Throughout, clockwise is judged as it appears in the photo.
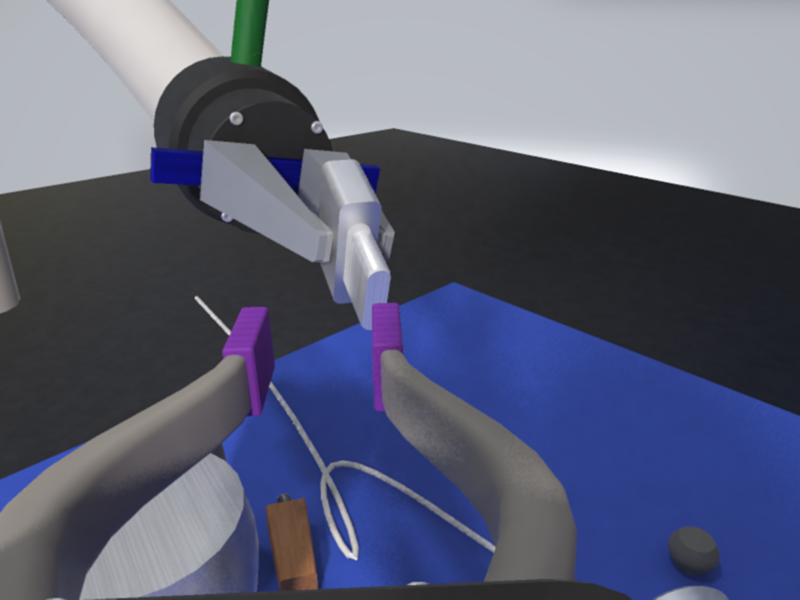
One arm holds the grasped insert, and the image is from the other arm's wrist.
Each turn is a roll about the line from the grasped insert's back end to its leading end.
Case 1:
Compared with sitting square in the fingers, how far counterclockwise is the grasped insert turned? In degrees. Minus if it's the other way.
12.3

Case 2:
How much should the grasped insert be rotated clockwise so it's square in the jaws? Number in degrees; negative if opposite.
12.3
